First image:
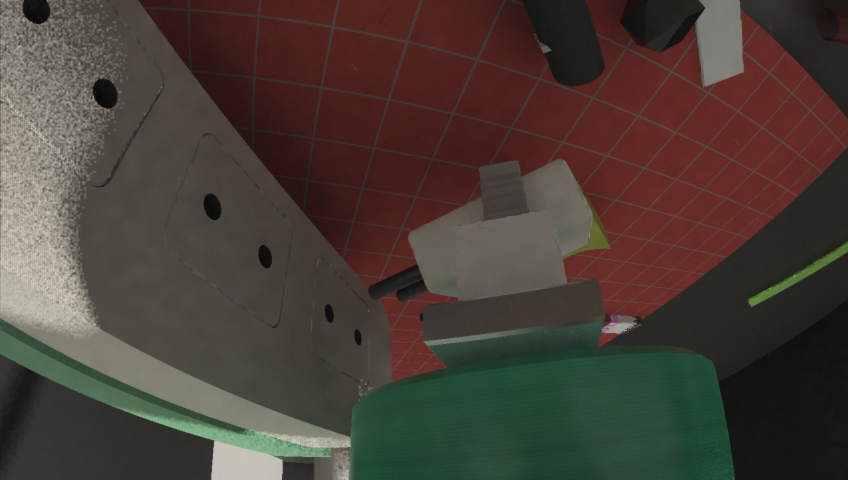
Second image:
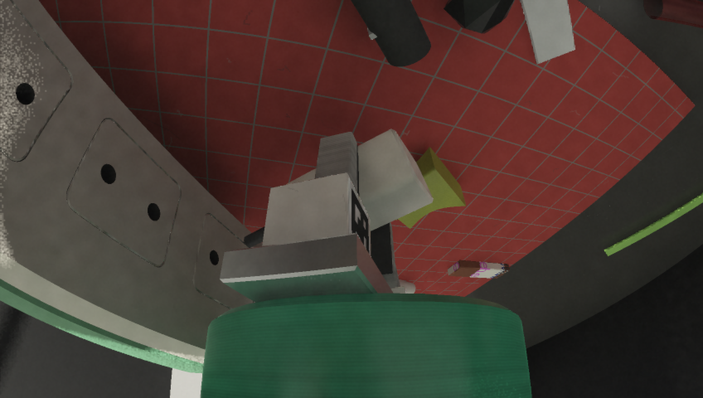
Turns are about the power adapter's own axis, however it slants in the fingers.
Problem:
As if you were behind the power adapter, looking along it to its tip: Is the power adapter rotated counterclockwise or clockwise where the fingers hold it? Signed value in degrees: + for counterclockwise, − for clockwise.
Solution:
20.8
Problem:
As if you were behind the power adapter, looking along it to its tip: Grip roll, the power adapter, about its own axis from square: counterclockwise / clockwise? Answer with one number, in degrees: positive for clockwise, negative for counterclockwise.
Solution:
-20.8
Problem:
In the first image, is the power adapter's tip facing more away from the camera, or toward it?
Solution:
Away
